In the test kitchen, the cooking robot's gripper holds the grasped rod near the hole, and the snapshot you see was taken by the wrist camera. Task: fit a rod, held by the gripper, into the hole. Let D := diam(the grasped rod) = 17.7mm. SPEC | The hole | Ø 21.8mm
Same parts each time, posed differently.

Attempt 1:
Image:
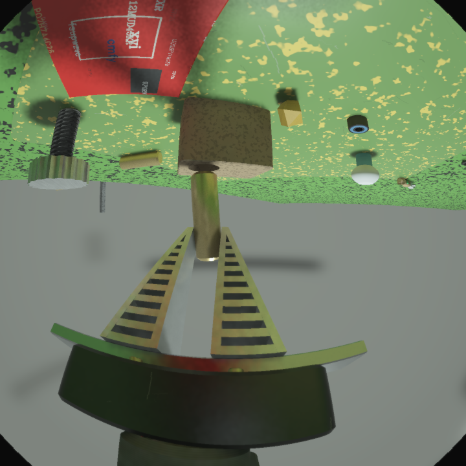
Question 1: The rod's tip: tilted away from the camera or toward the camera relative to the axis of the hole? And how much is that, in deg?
2° away
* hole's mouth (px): [203, 168]

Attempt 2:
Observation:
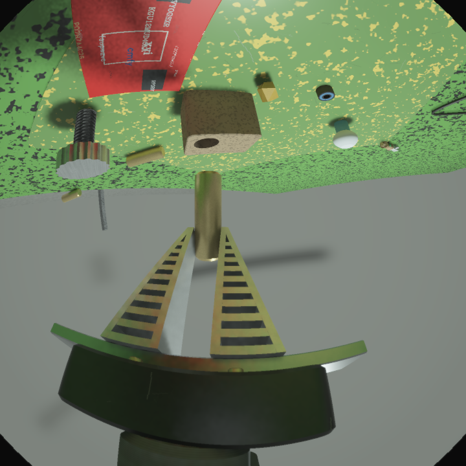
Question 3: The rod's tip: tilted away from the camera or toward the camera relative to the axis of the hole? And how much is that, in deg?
1° toward
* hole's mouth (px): [206, 143]

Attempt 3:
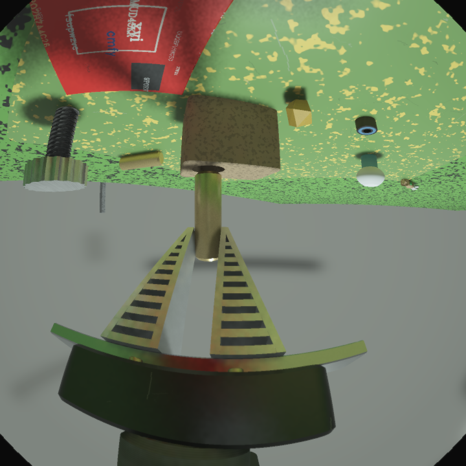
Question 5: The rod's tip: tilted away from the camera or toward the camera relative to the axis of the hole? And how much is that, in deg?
0°
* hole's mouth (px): [208, 169]

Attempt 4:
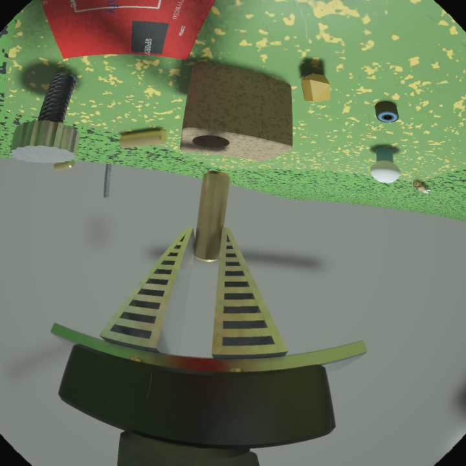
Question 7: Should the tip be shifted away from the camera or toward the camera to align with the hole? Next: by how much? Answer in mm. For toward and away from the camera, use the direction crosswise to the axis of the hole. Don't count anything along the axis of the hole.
12.7 mm toward
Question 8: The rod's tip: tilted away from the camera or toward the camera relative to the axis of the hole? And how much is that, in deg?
3° toward
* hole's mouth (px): [210, 142]

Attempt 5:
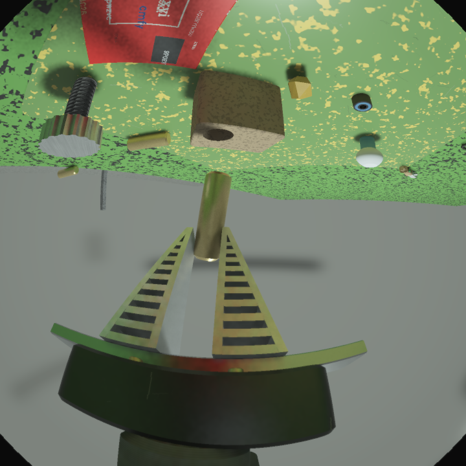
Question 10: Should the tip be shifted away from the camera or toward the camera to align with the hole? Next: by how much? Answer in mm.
3.0 mm away
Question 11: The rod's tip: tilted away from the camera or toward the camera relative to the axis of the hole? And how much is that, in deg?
2° away
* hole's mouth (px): [218, 135]

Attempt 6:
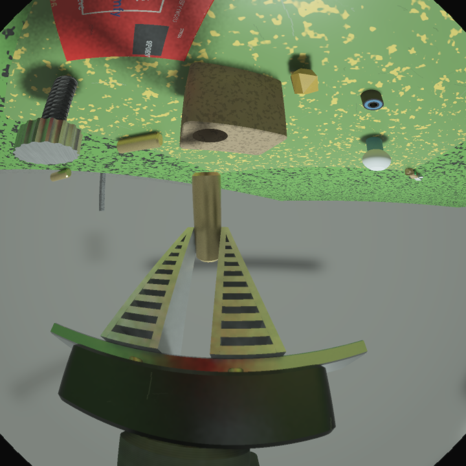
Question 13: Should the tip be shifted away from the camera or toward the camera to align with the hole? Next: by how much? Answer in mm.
3.0 mm toward
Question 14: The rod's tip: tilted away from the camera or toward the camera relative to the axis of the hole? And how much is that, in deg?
13° toward
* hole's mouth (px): [210, 136]
